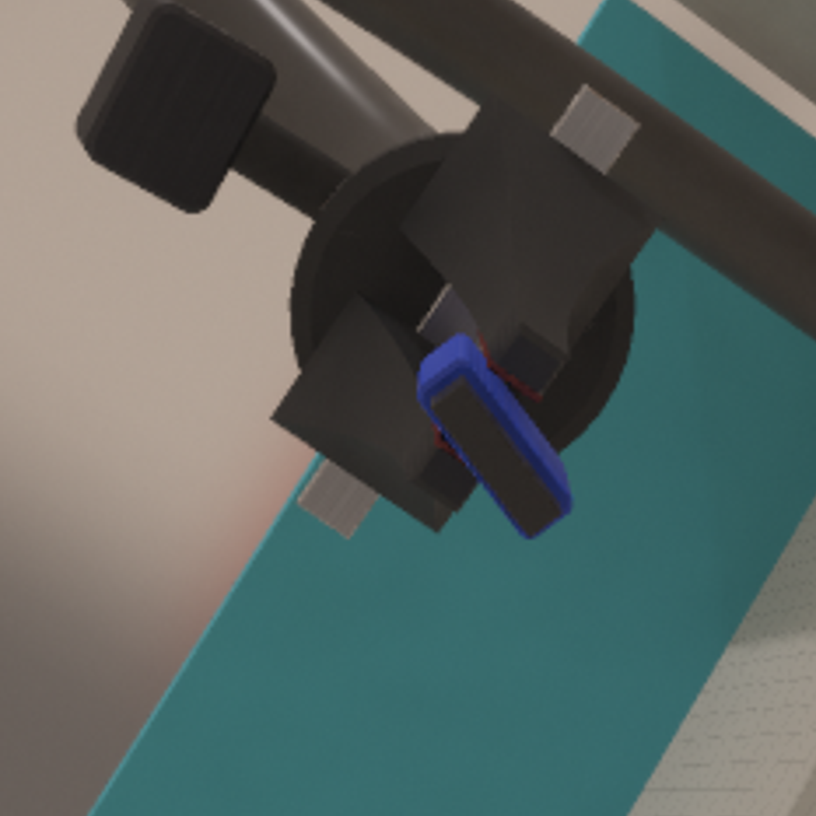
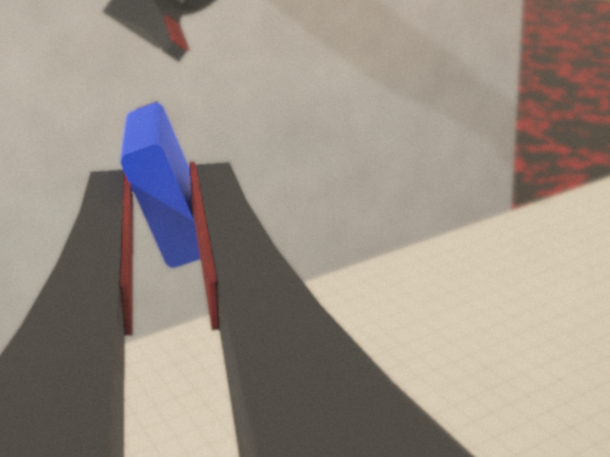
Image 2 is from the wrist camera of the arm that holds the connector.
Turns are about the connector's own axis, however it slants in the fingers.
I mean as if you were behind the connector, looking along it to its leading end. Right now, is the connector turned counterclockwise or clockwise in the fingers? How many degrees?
counterclockwise, 18°
